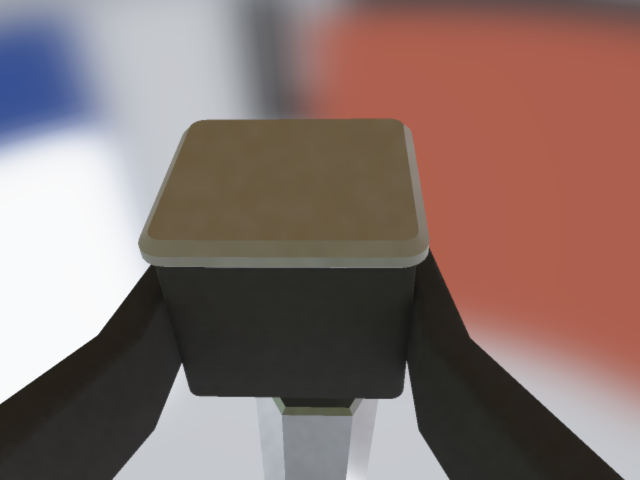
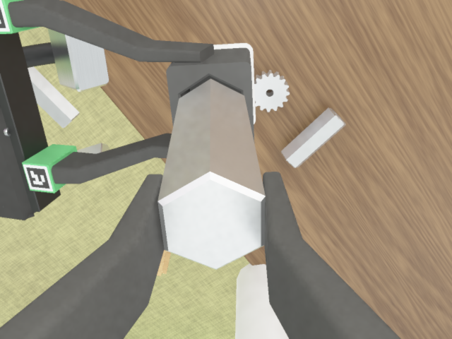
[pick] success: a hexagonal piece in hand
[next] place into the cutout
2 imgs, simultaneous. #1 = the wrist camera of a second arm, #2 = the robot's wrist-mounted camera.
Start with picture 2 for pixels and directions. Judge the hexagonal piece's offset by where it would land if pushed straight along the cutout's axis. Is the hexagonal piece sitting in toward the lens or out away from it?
in

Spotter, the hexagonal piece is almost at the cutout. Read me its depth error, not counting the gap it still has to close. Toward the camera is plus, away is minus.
+3.4 mm

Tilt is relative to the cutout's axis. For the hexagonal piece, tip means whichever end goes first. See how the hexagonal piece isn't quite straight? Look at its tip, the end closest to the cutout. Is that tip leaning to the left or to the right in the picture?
Left

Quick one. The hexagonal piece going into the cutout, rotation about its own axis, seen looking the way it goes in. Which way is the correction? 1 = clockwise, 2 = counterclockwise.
2

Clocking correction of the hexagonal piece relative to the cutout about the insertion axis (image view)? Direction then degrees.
CCW 2 deg

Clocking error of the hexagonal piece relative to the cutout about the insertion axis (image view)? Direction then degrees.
CW 2 deg

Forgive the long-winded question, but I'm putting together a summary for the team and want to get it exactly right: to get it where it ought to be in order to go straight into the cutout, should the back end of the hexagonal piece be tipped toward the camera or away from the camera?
Toward

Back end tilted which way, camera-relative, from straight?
Away from the camera.
